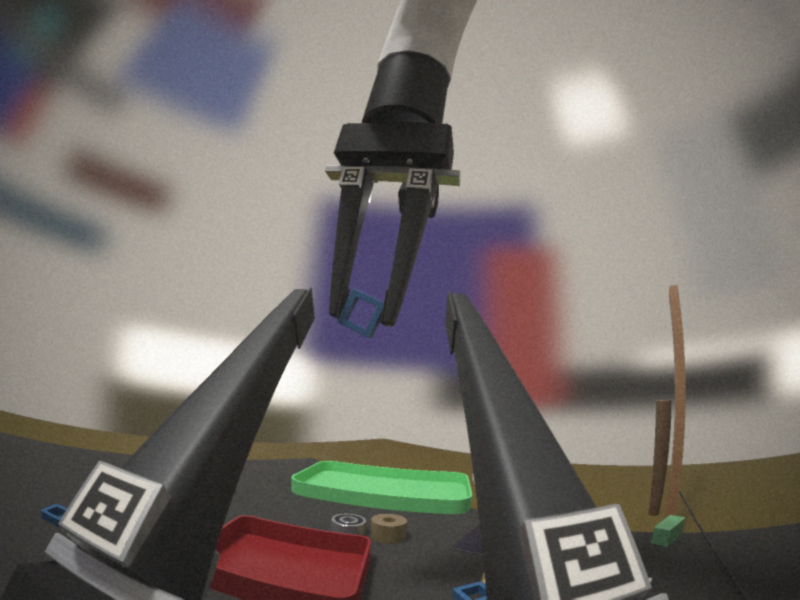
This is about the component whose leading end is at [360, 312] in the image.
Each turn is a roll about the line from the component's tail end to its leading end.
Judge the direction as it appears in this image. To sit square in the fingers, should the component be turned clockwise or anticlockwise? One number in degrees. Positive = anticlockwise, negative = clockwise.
16.8
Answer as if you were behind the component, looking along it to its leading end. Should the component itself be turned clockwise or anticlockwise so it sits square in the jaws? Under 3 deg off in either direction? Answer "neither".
clockwise
